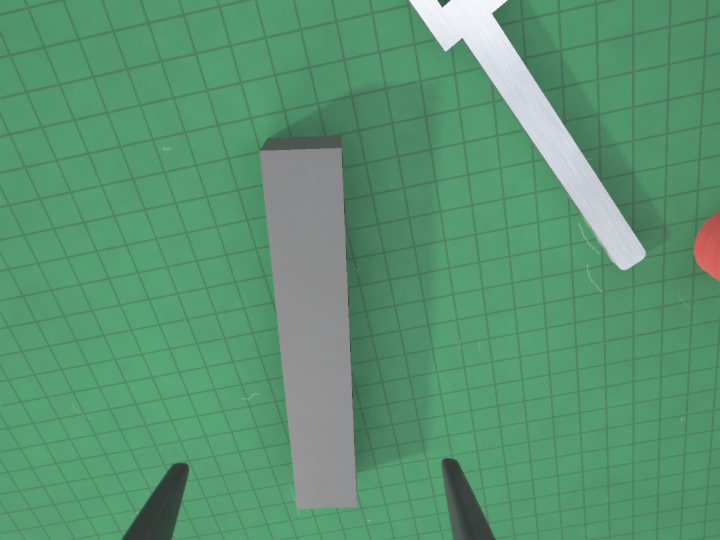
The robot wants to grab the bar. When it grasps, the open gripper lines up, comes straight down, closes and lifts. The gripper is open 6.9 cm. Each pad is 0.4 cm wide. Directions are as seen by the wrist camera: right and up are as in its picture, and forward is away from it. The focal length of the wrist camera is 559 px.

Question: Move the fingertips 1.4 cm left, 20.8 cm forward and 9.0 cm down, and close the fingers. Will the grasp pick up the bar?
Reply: No.
